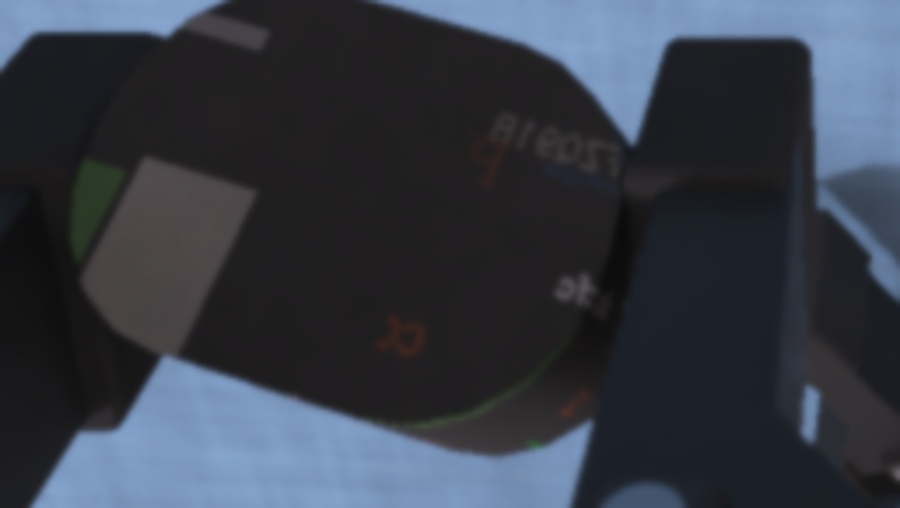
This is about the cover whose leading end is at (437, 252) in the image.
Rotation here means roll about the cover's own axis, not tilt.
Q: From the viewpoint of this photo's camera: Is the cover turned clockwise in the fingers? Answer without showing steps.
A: yes
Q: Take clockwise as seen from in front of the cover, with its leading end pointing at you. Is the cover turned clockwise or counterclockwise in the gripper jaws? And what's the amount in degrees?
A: 15 deg counterclockwise
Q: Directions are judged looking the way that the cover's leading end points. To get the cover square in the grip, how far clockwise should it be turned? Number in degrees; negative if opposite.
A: -15
